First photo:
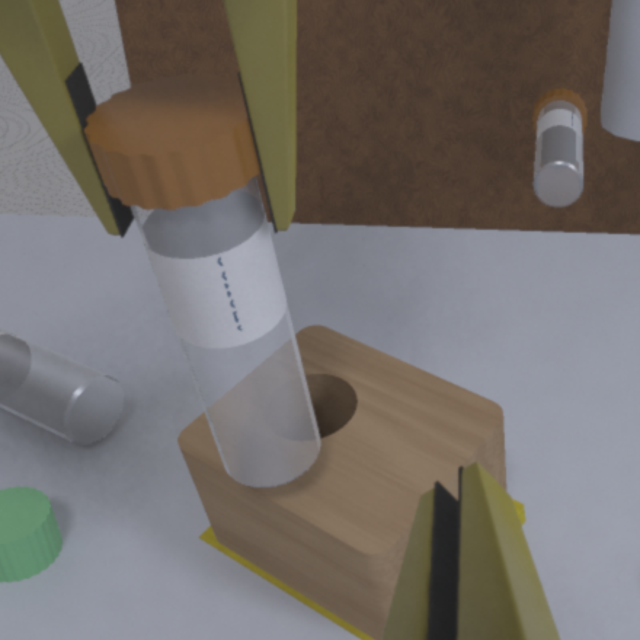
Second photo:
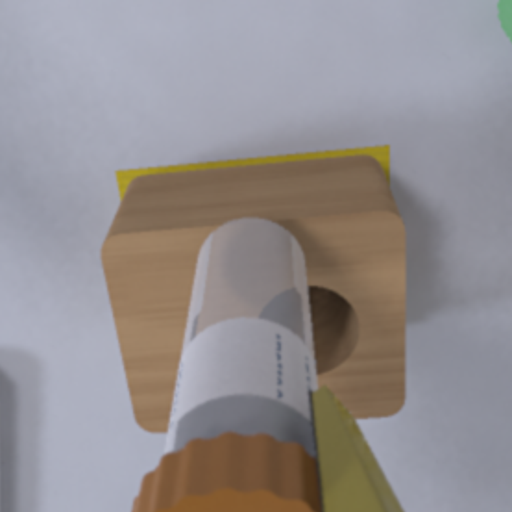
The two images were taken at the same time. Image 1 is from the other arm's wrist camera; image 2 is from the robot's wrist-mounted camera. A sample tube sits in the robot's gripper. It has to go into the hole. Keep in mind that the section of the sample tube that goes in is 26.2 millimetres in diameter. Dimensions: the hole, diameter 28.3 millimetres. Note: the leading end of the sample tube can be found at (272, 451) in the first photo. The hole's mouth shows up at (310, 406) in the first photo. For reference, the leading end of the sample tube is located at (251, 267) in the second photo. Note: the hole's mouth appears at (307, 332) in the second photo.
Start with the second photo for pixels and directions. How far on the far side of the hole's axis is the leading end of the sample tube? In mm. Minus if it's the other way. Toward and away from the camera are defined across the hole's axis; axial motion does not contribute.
-26.0
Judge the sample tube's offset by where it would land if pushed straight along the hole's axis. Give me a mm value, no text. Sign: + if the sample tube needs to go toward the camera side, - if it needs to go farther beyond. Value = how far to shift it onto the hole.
-26.0
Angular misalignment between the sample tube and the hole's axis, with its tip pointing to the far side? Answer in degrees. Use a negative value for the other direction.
0
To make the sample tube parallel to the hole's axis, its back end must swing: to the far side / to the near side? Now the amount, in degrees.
0 degrees
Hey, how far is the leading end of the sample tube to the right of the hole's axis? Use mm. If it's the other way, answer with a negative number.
-13.9
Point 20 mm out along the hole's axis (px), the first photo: (298, 357)
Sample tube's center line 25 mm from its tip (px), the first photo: (252, 385)
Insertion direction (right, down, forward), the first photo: [0.06, 0.72, 0.69]
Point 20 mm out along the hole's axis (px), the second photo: (311, 371)
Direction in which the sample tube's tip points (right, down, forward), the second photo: [0.02, -0.51, 0.86]
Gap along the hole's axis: 12.6 mm
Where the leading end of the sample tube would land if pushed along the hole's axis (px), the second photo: (251, 246)
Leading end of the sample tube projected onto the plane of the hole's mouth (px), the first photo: (281, 481)
